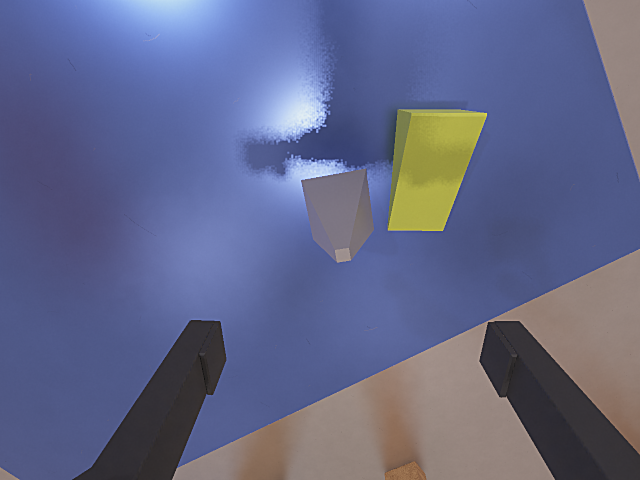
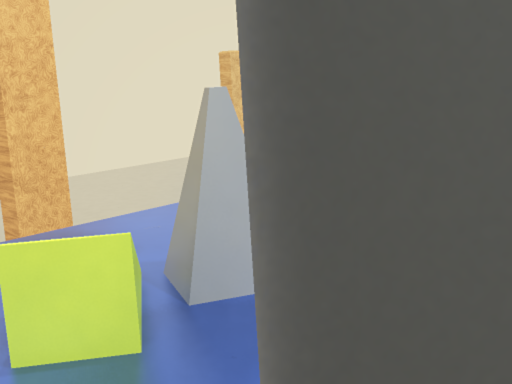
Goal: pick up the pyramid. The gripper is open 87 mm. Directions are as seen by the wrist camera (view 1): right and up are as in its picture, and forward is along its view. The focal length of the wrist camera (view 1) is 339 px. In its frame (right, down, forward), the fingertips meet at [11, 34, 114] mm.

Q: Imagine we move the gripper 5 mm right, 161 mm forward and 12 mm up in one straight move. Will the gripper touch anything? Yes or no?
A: No

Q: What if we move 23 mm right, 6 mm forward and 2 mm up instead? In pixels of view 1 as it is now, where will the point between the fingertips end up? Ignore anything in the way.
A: [414, 329]

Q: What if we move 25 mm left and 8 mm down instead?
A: [279, 364]

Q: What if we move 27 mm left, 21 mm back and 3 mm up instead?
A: [263, 350]

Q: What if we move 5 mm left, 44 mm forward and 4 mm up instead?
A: [333, 303]

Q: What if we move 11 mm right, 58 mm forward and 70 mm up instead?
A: [362, 168]

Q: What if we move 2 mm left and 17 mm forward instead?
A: [341, 327]

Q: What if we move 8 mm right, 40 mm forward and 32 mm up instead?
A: [360, 244]
